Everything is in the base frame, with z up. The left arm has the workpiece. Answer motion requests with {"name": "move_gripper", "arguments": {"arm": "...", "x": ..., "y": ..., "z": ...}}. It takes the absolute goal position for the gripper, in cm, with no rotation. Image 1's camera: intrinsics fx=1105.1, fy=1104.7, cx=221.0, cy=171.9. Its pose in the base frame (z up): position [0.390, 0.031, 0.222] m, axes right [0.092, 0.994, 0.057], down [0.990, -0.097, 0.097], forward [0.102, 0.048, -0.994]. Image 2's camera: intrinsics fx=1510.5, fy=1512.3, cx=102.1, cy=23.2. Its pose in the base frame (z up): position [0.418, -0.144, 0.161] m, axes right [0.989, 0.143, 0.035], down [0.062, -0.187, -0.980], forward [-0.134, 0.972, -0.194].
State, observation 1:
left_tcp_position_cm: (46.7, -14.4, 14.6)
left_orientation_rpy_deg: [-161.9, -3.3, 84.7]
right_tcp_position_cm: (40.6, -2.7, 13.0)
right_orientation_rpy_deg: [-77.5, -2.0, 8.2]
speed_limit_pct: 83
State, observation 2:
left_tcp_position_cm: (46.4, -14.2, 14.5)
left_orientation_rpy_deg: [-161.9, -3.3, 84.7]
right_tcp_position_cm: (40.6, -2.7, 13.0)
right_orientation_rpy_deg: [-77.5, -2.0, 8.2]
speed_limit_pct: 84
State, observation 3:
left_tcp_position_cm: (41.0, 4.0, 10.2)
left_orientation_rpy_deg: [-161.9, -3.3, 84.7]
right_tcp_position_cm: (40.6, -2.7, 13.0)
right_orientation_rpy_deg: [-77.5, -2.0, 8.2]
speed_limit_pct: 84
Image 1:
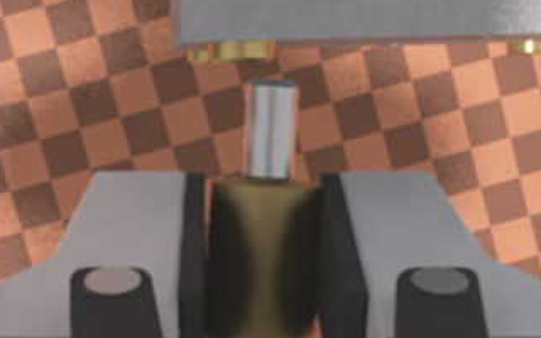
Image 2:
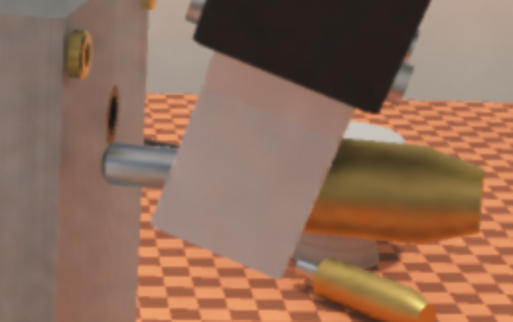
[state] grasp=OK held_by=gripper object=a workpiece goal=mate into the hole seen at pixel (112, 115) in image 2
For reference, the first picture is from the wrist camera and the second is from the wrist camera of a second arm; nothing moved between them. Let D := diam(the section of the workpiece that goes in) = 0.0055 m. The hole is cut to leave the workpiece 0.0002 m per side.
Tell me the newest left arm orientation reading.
[-161.9, -3.3, 84.7]
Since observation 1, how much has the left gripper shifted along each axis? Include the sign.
(-5.7, 18.4, -4.4)
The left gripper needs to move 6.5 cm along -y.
{"name": "move_gripper", "arguments": {"arm": "left", "x": 41.0, "y": -2.5, "z": 10.2}}
